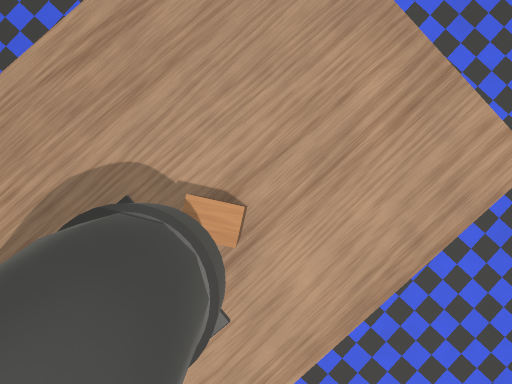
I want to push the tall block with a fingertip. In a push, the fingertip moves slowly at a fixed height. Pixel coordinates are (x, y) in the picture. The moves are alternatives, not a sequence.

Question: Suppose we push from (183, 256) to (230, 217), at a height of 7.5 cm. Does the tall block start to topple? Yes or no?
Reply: Yes

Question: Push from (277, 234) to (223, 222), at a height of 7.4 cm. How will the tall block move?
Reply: It starts to tip over.
